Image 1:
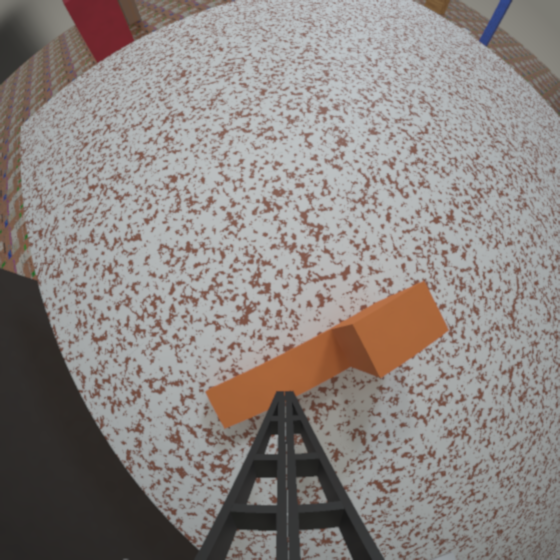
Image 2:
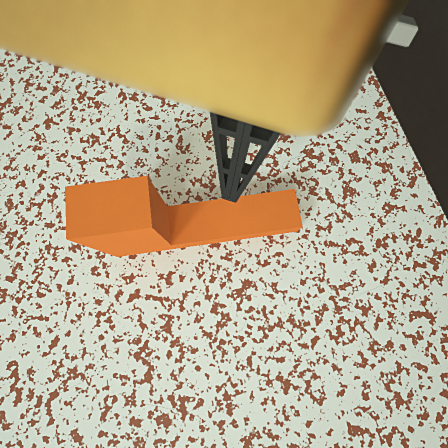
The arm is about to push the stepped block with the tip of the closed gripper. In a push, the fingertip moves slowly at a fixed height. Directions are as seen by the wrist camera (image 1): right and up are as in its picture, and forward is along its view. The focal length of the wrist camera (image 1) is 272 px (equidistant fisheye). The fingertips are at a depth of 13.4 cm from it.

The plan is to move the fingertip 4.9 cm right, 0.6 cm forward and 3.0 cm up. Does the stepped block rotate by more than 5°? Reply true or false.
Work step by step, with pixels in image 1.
The push goes from [284, 395] to [374, 335].
In image 1, it goes mostly right.
The center of mass is at [343, 349]. Projected to the push's height, it's at [351, 350].
The push's line passes through the center of mass.
Pushing right, through the center of mass, slides it with almost no turn.
Answer: false

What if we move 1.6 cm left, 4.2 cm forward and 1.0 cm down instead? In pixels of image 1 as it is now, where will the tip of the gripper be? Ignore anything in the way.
[259, 384]
